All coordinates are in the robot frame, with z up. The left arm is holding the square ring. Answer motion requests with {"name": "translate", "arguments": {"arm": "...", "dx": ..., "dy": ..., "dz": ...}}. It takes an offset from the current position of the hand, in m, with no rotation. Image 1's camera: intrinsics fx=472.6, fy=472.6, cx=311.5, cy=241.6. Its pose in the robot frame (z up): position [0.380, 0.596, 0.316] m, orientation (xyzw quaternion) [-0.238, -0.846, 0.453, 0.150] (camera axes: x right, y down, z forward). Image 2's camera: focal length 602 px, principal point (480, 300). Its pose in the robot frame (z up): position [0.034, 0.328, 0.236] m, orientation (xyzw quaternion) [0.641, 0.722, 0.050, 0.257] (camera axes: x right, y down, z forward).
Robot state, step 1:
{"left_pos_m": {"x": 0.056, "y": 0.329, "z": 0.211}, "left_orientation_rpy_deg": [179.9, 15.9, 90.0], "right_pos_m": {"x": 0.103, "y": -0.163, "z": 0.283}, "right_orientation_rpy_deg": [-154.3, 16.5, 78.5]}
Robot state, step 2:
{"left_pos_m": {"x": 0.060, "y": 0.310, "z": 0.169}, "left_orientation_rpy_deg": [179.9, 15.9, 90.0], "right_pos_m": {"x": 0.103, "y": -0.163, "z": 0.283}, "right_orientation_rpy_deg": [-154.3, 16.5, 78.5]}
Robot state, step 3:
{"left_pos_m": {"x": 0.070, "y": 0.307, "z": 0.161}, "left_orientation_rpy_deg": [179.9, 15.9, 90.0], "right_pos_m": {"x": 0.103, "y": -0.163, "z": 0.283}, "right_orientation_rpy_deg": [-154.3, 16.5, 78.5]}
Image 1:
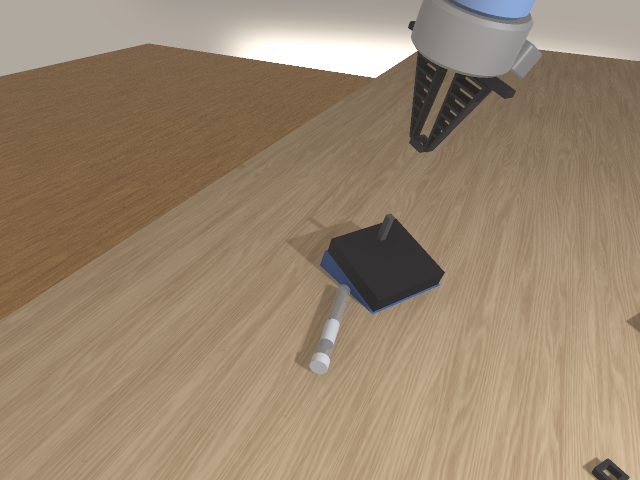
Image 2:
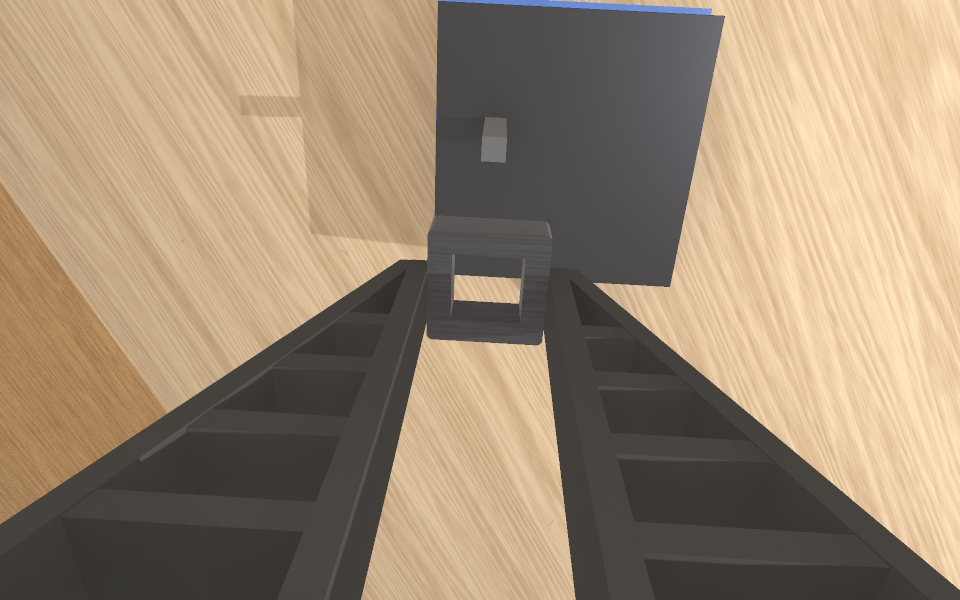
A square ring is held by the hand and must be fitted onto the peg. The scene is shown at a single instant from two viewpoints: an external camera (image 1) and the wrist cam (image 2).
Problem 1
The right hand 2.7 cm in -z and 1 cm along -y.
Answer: {"name": "translate", "arguments": {"arm": "right", "dx": 0.000, "dy": -0.010, "dz": -0.027}}
